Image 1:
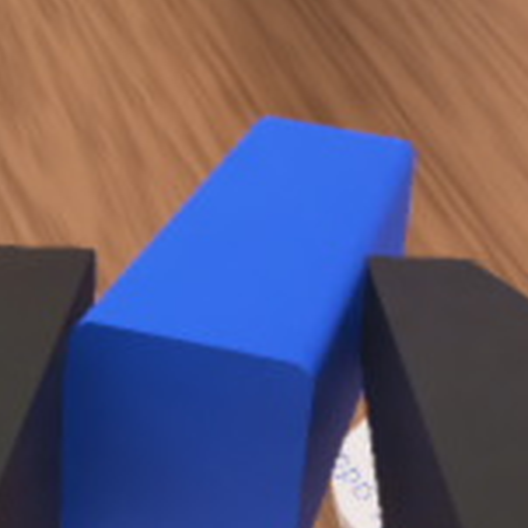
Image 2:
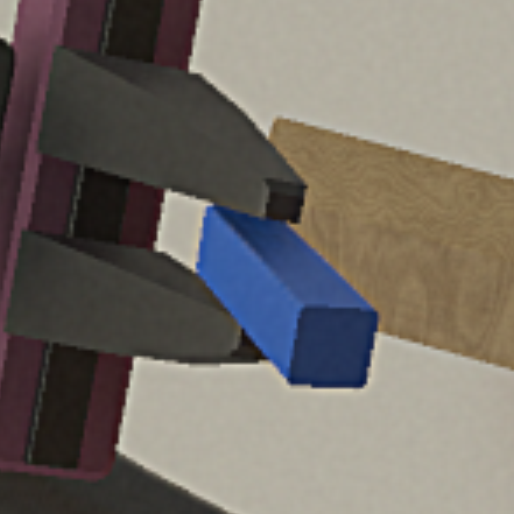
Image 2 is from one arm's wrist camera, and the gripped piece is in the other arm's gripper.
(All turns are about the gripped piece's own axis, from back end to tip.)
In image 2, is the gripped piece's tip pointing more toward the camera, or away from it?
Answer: Toward
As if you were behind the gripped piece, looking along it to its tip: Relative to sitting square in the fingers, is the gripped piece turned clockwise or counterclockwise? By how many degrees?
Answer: Clockwise, 5.9°
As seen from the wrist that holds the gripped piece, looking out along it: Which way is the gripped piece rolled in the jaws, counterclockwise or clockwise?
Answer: Clockwise
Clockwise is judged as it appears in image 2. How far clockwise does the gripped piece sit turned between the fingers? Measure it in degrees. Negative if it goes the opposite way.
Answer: -5.9
